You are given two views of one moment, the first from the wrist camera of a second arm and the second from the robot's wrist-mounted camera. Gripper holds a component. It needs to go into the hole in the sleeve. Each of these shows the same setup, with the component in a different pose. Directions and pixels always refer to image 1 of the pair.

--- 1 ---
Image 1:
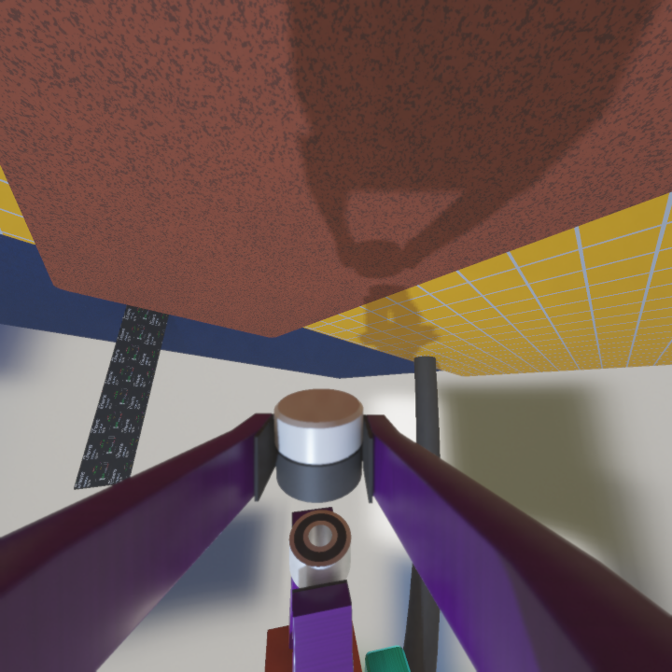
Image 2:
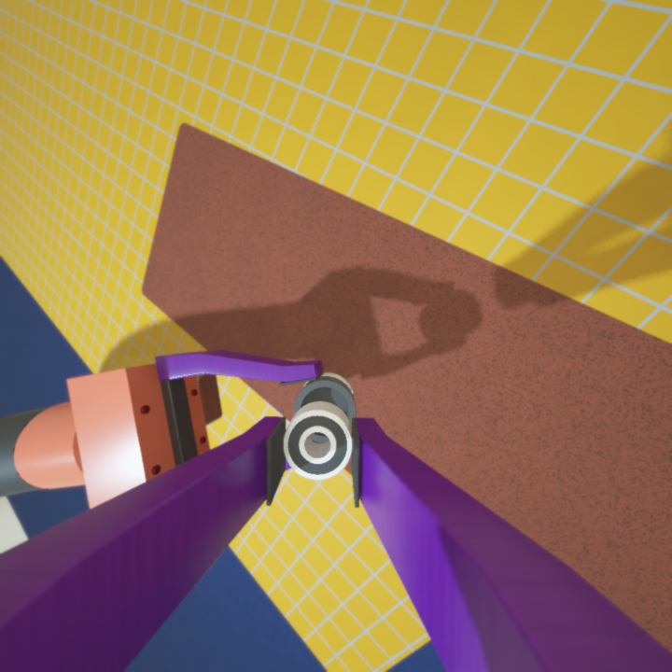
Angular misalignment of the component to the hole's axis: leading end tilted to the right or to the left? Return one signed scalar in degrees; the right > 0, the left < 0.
0

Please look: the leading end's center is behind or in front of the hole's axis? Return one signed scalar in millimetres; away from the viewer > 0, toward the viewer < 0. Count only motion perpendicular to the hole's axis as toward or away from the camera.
0.0

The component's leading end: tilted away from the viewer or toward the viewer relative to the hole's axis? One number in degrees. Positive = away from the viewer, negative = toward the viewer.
0
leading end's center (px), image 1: [320, 535]
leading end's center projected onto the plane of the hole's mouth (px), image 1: [319, 470]

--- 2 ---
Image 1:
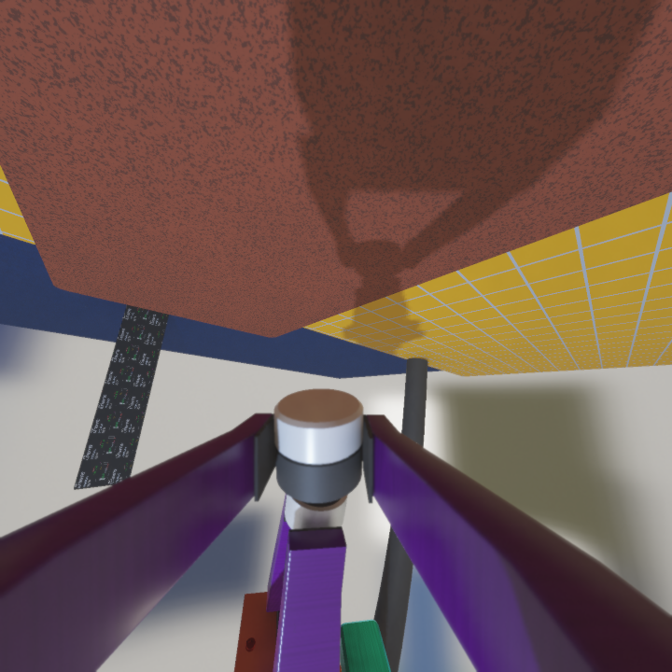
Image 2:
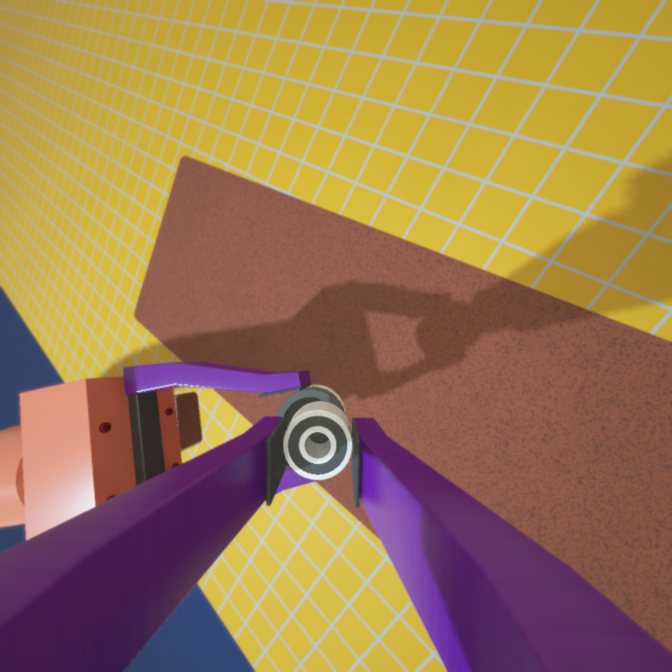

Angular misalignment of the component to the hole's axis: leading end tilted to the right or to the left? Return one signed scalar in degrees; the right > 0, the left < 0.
8

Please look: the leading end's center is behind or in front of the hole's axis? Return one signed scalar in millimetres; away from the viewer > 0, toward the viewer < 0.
5.3
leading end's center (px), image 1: [318, 486]
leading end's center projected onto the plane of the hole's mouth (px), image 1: [318, 461]

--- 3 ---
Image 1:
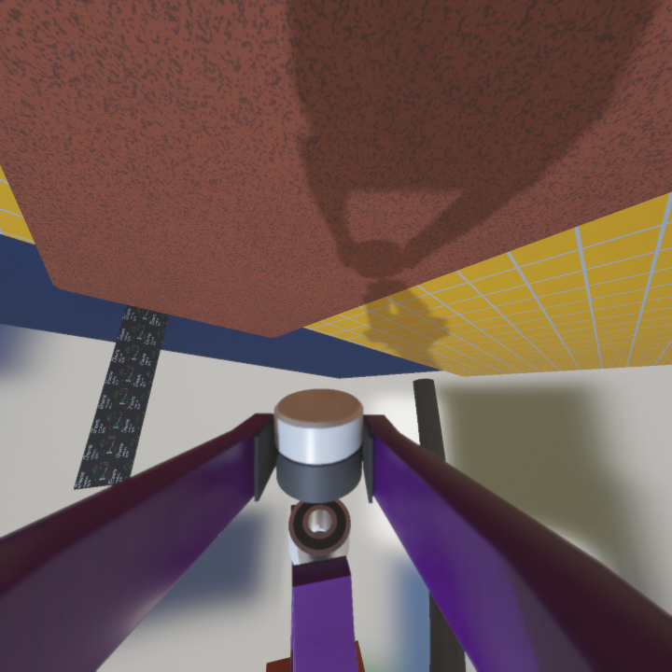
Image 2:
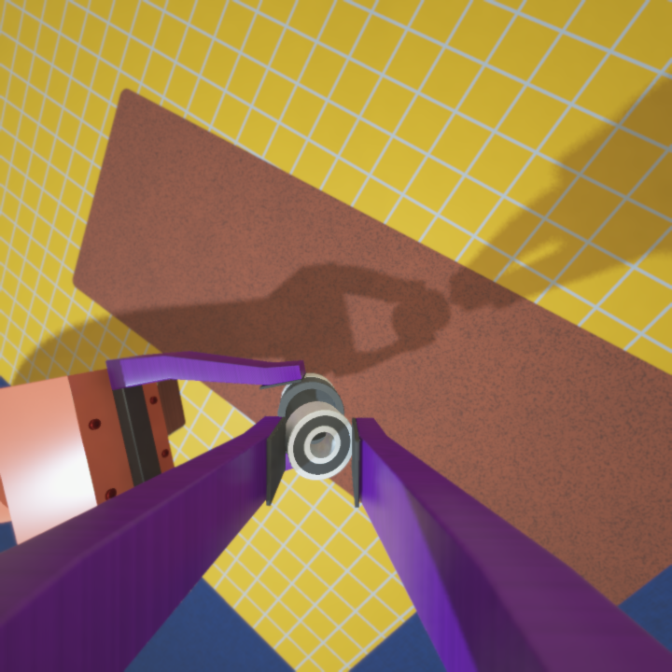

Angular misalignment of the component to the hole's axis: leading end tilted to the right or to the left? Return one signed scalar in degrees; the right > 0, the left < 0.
1

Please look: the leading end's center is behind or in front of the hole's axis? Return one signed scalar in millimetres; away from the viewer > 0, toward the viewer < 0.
0.2

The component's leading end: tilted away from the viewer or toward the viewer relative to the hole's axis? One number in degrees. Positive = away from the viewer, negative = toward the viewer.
-9
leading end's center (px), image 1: [319, 520]
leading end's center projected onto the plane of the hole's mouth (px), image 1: [319, 469]

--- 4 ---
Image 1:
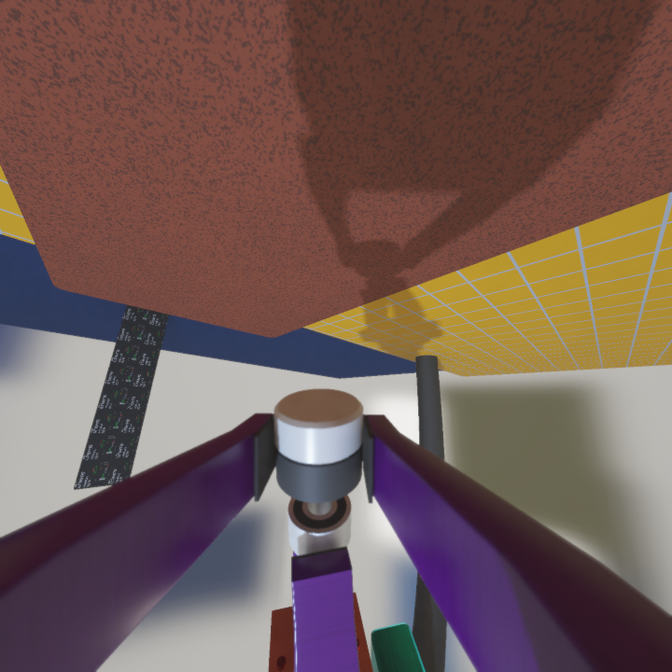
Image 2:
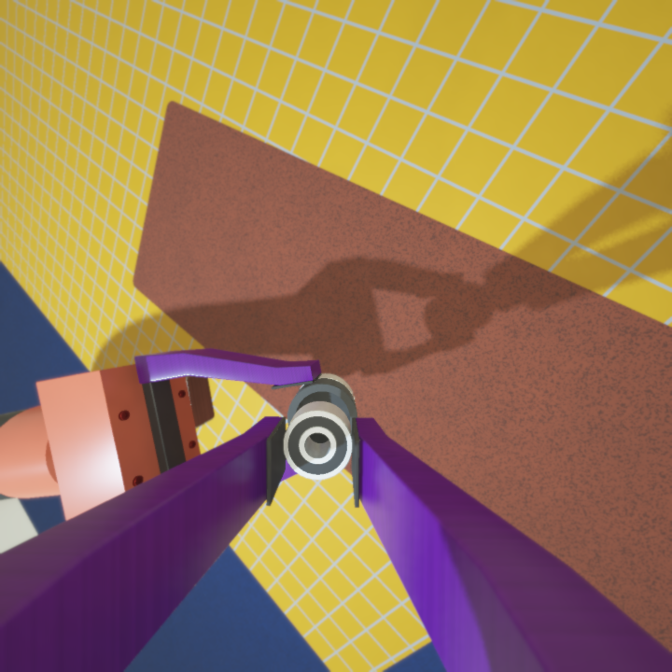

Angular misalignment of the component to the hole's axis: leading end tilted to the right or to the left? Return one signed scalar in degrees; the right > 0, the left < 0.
0

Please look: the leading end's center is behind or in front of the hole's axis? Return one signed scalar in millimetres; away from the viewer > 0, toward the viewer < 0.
0.2

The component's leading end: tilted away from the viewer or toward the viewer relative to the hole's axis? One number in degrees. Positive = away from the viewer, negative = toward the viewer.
0
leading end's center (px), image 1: [319, 505]
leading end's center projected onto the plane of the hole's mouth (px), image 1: [319, 469]

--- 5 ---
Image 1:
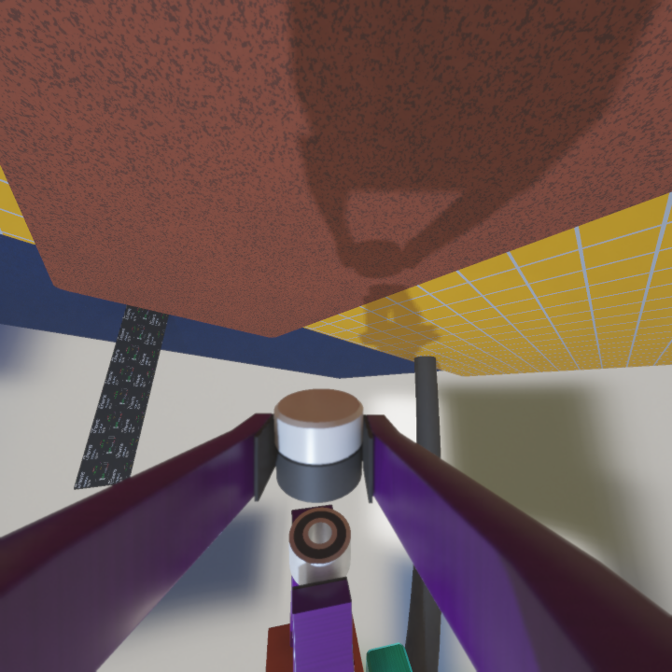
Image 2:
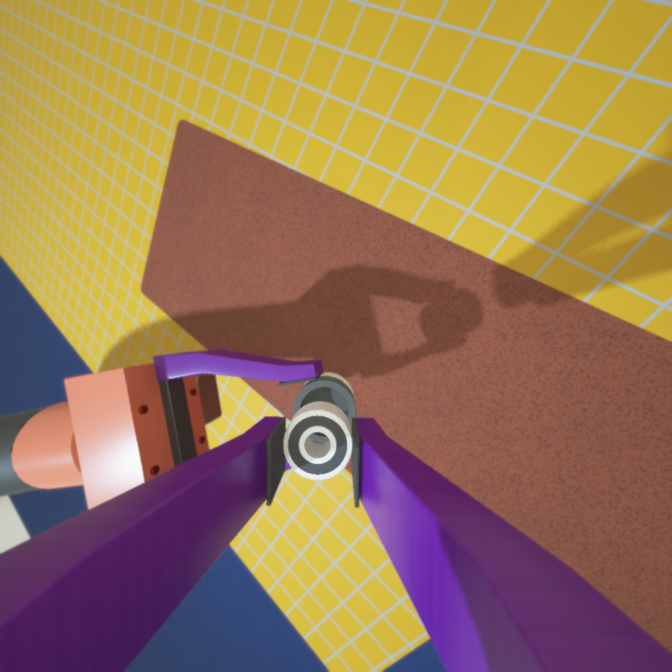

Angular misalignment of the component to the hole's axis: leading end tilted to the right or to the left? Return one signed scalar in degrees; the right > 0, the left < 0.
0

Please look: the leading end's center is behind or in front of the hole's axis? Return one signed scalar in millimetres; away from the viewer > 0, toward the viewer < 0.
0.0

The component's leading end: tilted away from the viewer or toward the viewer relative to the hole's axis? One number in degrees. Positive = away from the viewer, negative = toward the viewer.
0
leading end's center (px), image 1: [320, 532]
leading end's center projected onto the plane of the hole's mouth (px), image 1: [319, 470]
